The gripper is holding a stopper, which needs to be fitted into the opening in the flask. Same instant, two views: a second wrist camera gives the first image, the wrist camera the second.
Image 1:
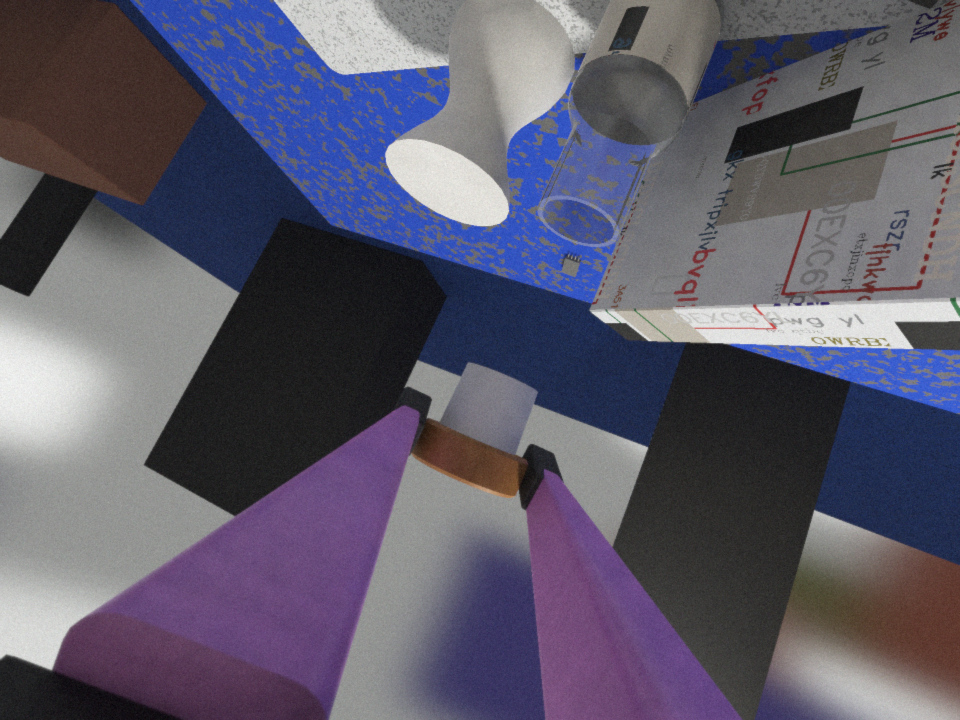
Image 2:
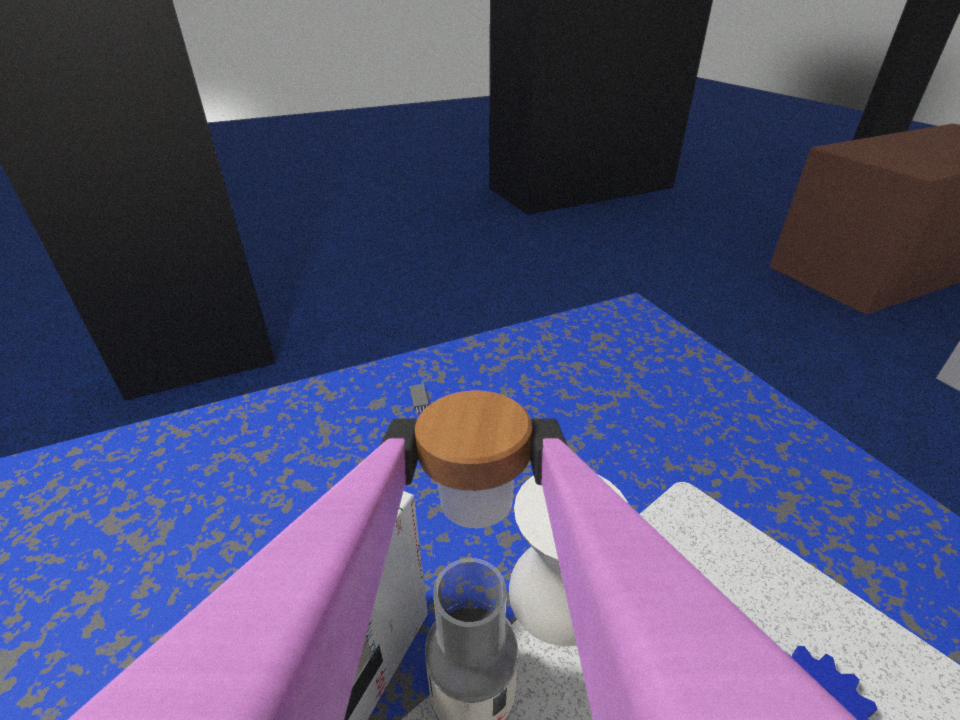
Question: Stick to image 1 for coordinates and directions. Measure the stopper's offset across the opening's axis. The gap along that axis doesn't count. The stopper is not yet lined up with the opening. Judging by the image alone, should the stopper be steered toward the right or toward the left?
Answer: Toward the right
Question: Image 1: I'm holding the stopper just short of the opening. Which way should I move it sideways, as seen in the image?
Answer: Right.
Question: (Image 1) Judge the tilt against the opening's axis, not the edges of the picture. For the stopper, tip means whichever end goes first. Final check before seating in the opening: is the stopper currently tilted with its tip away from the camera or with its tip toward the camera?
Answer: It is tilted with its tip 5° toward the camera.
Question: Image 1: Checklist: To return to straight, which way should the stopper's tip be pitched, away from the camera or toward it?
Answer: The tip should be pitched 5° away from the camera.
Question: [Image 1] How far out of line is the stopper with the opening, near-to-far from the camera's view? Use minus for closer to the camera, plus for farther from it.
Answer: -4.1 mm
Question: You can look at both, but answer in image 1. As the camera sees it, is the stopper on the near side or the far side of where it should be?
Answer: the near side
